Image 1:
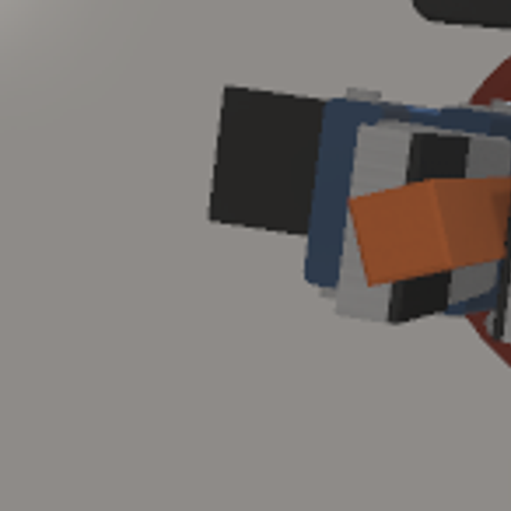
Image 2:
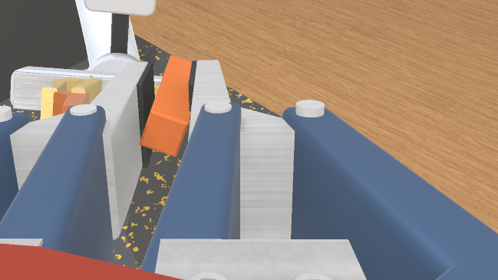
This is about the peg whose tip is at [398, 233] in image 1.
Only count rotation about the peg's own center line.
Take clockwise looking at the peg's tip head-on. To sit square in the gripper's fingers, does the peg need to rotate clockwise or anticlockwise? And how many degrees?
21° clockwise

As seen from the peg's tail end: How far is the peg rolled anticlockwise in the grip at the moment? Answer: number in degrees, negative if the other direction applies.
-21

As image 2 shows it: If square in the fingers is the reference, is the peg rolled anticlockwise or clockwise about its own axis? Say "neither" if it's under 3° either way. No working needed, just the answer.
clockwise

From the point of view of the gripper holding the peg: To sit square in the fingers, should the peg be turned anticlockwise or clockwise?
anticlockwise

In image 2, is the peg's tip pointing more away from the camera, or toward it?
away
